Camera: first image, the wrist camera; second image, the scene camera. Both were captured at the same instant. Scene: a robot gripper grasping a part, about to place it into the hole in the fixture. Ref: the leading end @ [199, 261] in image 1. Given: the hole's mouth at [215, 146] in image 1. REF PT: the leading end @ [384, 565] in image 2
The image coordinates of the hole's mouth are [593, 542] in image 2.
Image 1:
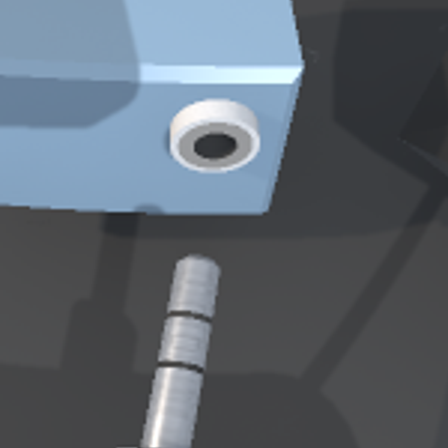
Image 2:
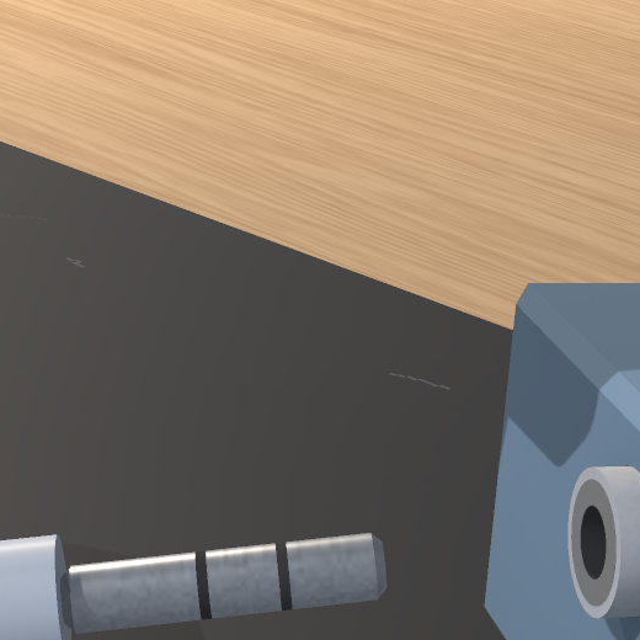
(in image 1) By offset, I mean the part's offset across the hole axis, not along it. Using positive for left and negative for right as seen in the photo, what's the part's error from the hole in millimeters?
+3.2 mm
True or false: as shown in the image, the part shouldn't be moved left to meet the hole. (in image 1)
True
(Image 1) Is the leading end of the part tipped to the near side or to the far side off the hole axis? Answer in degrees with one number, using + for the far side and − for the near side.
-8
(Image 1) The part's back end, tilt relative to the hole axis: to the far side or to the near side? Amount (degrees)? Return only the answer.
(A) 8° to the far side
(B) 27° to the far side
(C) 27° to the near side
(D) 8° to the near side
A
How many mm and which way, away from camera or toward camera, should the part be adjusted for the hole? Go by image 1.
2.6 mm toward the camera.
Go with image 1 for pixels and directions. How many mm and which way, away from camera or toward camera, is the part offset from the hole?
2.6 mm away from the camera.
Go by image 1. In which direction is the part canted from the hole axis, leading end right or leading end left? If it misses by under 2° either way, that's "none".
Right
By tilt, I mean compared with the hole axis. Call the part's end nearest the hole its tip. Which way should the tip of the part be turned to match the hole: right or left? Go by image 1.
Left
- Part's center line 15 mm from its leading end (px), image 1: [182, 356]
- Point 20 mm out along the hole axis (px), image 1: [221, 252]
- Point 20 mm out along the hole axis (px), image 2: [392, 549]
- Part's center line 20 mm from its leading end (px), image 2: [171, 588]
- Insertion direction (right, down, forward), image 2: [0.95, 0.00, 0.32]
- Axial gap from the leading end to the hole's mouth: 19.8 mm
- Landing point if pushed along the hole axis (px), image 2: [580, 557]
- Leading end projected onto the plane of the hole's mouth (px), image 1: [195, 156]
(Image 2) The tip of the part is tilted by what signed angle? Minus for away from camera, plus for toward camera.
+12°
